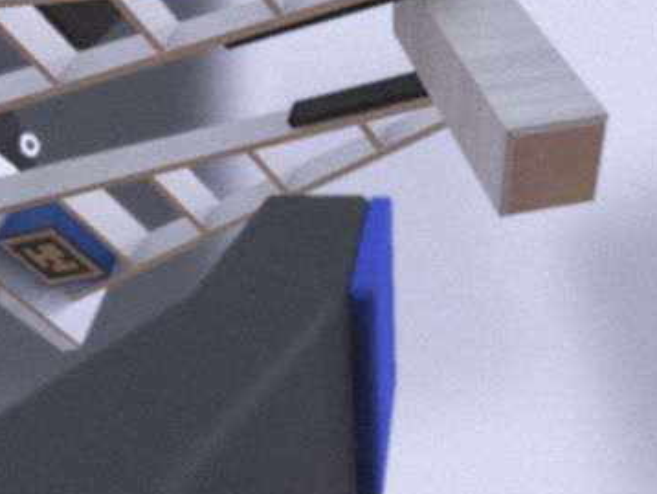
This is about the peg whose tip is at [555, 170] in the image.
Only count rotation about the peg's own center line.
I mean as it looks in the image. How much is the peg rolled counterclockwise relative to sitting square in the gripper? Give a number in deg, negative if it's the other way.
-30
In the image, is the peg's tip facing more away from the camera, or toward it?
toward
